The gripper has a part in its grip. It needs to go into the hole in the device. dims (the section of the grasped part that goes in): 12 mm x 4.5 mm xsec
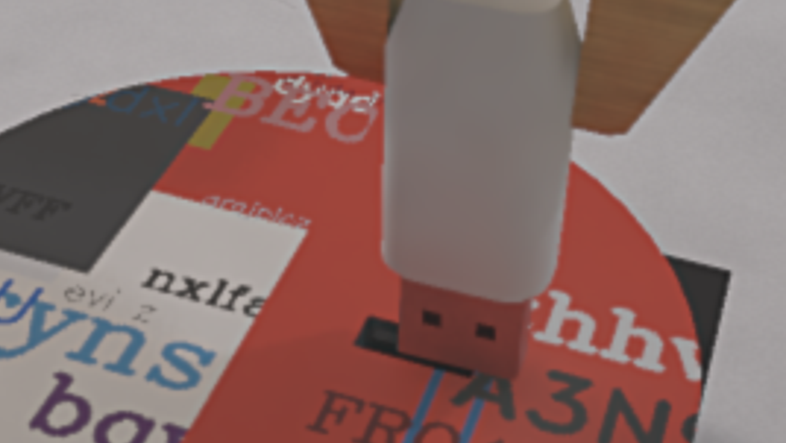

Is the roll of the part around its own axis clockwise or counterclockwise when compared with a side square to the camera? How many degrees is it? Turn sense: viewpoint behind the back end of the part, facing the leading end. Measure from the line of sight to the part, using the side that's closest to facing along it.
13.5 degrees clockwise
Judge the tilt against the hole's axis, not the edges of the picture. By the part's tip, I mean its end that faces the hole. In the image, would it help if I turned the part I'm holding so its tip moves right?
No
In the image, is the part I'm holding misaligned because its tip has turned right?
Yes
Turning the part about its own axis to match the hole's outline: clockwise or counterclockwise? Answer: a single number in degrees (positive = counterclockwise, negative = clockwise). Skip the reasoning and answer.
0.0
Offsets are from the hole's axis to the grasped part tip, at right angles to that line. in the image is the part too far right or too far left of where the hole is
too far right
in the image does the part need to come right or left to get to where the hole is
left
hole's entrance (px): (418, 345)
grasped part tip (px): (462, 352)
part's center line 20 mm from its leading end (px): (474, 191)
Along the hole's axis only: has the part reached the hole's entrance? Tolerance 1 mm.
yes
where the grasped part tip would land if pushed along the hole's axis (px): (461, 356)
